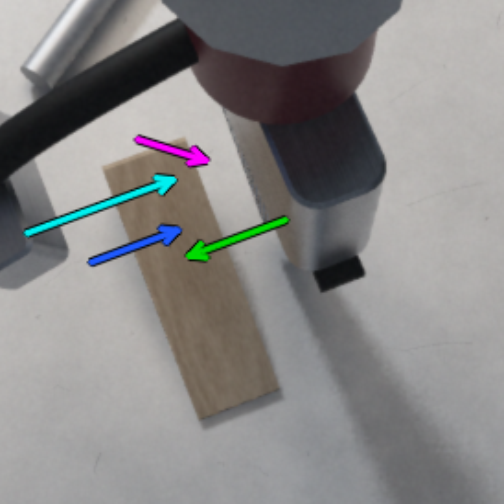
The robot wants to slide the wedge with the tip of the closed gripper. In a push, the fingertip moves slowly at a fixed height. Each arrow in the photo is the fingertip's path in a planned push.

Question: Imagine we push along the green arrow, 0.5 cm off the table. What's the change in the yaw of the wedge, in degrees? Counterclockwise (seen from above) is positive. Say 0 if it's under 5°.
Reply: 0
